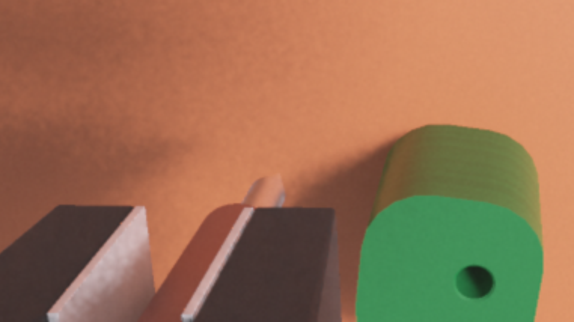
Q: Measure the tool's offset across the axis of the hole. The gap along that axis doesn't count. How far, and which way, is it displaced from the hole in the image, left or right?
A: 26.7 mm left
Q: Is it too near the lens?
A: Yes
